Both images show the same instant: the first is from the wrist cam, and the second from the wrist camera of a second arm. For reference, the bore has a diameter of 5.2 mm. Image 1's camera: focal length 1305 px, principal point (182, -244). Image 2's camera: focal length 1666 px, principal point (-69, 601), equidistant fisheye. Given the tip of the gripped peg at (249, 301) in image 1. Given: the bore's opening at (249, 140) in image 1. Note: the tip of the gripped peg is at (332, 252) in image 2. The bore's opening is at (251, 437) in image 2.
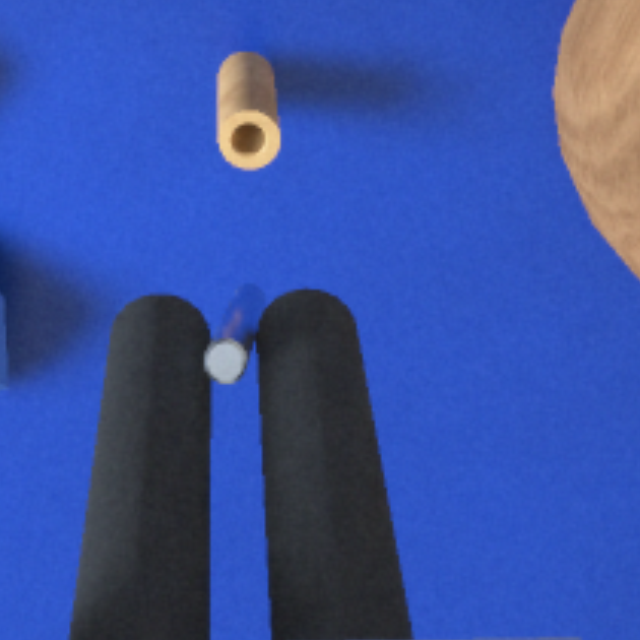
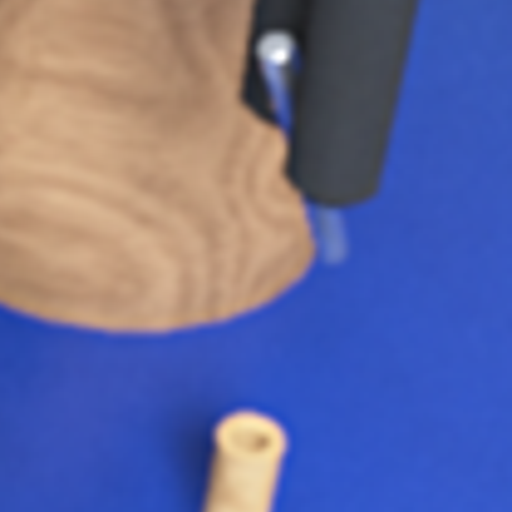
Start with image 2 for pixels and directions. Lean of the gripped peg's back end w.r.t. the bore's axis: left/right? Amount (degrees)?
18° left
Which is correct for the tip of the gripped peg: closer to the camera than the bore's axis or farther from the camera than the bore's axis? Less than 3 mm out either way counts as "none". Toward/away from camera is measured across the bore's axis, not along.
none
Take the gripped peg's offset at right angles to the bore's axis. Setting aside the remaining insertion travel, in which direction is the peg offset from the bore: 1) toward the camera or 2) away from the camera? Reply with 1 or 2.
2
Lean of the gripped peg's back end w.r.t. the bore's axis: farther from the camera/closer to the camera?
closer
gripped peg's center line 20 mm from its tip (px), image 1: (238, 329)
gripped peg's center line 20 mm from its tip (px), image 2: (304, 149)
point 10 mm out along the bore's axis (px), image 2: (261, 387)
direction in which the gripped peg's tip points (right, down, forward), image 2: [0.35, 0.49, 0.79]
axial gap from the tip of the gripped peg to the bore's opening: 35 mm
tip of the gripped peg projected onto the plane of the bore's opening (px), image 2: (291, 438)
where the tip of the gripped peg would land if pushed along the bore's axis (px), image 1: (244, 176)
